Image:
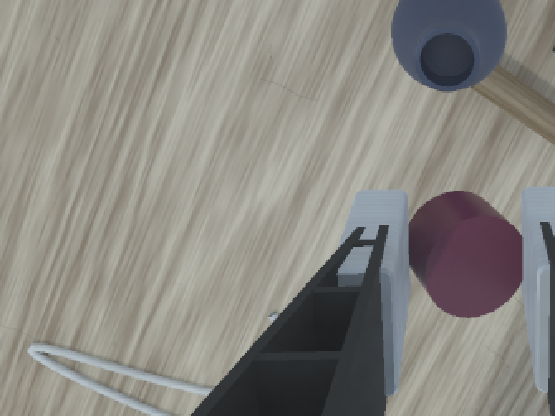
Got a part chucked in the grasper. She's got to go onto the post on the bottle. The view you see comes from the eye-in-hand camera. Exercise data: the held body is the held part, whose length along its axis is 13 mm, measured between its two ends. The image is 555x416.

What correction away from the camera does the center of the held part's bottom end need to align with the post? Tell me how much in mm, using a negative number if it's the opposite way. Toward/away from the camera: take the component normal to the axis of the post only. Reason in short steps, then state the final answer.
Leading end at (452, 238), post at (447, 60)
Gap along the axis ≈ 8.6 mm
Pushed straight on, it lands at (452, 220)
Its miss has a component of 160.0 px further from the camera
Scale that way ≈ 4.91 px/mm
Offset = 160.0 / 4.91 = 32.6 mm
Final answer: -32.6

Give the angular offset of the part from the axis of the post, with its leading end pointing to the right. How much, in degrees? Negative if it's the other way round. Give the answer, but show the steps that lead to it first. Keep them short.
Leading end at (452, 238)
10 mm back along its center line: (470, 259)
If it were straight, that would be at (451, 260)
The difference has a component of 18.9 px to the right
At about 5.59 px/mm, that's 18.9 / 5.59 = 3.4 mm
Its tail end leans asin(3.4 / 10) = 20° that way, so its leading end points to the left
Final answer: -20

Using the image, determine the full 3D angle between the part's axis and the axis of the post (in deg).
20
